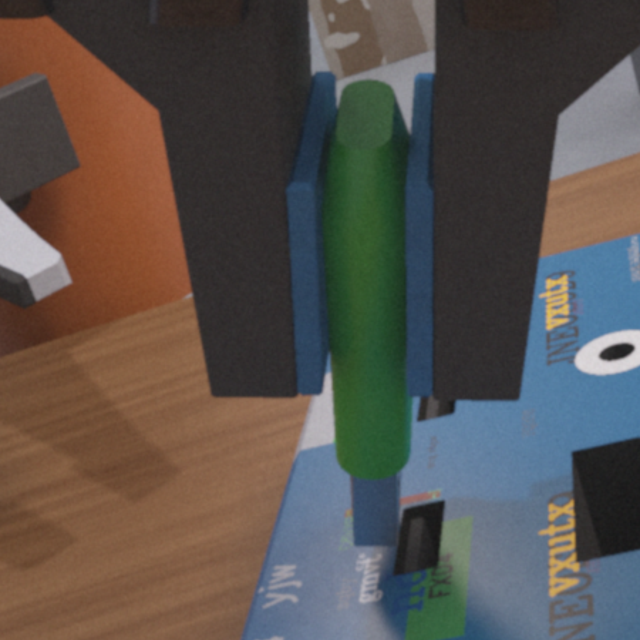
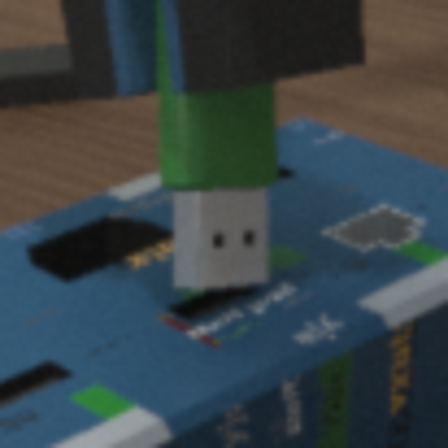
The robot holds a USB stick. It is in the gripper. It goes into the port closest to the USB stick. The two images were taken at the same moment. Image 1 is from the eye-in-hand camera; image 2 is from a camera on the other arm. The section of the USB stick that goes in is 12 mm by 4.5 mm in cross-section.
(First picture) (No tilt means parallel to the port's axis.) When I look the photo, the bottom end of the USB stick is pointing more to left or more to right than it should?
left

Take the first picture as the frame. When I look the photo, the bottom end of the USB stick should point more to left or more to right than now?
right

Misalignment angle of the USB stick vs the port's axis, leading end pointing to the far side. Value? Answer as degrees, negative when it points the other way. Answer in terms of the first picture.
19

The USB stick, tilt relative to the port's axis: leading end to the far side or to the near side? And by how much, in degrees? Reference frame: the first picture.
Far side, 19°

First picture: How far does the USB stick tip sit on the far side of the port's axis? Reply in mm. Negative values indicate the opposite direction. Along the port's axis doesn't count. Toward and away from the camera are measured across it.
2.7

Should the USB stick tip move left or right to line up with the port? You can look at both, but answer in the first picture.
Right

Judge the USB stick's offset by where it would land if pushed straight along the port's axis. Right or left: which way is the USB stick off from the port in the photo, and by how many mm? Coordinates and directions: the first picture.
Left, 2.8 mm
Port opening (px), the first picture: (419, 536)
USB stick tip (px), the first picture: (378, 503)
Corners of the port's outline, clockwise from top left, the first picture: (402, 508), (445, 498), (438, 567), (392, 576)
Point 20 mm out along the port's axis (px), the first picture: (360, 368)
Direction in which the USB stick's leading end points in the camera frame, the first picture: [-0.01, 0.76, 0.65]
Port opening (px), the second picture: (212, 300)
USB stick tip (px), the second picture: (222, 286)
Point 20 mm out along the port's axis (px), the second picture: (213, 150)
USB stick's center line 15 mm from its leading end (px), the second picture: (219, 162)
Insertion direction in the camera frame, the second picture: [0.01, 0.86, 0.51]
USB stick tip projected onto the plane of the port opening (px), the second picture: (221, 314)
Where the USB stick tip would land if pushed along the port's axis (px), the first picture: (389, 533)
